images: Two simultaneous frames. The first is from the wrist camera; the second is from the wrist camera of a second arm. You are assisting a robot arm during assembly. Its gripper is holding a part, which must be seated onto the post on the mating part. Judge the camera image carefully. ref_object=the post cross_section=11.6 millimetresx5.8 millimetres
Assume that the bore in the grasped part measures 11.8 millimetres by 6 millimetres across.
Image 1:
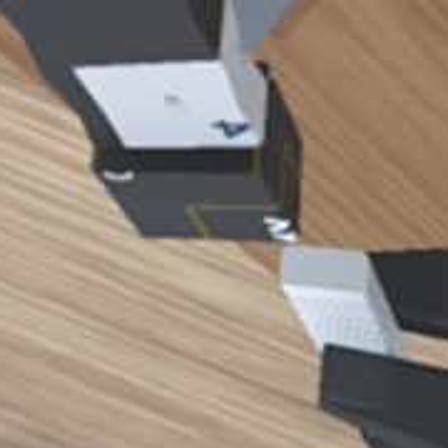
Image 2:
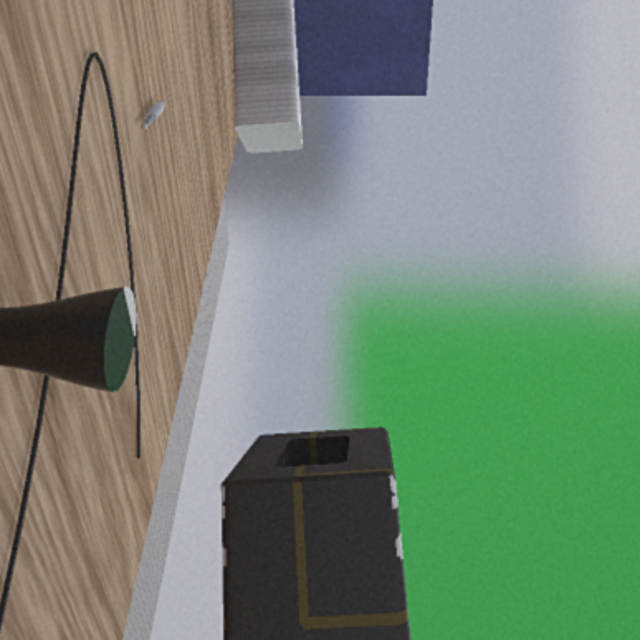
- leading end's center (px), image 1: (221, 187)
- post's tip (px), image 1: (322, 268)
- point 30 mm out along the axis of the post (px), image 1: (269, 162)
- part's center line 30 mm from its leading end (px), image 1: (140, 50)
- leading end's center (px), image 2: (315, 449)
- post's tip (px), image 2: (271, 138)
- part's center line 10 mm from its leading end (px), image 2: (323, 586)
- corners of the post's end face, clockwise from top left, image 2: (233, 125), (298, 121), (303, 149), (247, 153)
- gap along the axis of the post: 27 mm
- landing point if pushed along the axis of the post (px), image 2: (297, 150)
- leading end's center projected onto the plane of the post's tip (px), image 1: (275, 279)

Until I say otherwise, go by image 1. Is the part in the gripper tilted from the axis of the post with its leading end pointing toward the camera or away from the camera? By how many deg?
0.0°

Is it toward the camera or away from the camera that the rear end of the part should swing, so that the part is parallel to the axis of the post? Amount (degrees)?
0.0°

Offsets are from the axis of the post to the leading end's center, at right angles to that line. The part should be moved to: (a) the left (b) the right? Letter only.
b

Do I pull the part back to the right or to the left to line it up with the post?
right

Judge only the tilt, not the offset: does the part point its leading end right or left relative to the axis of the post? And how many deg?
0.0°

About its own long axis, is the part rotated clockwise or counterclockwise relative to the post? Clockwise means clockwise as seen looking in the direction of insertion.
counterclockwise

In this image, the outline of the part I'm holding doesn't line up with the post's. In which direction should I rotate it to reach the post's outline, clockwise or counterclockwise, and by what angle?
Clockwise, 3.4°.
